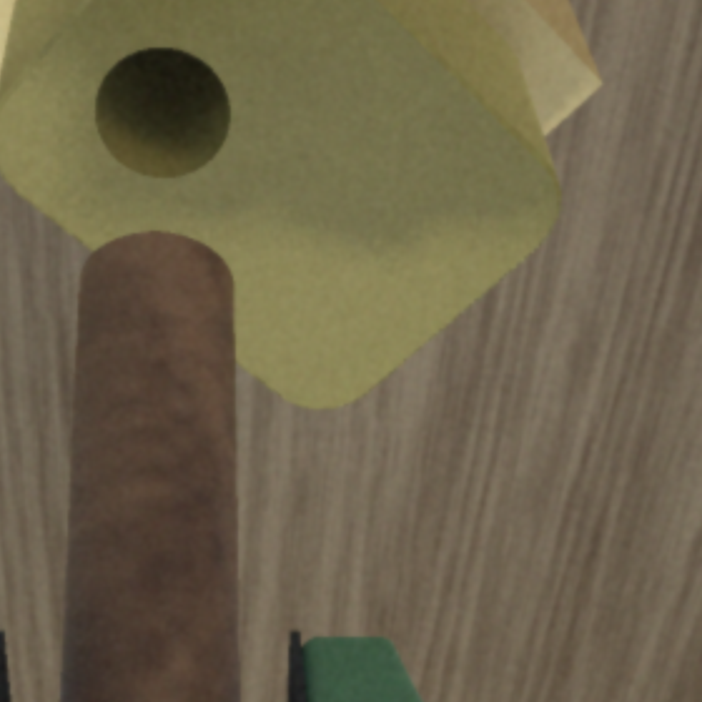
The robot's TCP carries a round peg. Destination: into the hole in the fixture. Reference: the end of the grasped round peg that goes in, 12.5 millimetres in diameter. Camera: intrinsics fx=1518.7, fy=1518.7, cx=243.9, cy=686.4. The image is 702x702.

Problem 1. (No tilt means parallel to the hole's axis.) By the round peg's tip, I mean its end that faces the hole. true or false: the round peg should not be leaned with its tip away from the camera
false
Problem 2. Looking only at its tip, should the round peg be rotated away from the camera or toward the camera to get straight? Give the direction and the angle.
Away from the camera, 16°
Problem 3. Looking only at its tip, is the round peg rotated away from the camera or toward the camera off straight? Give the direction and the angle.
Toward the camera, 16°
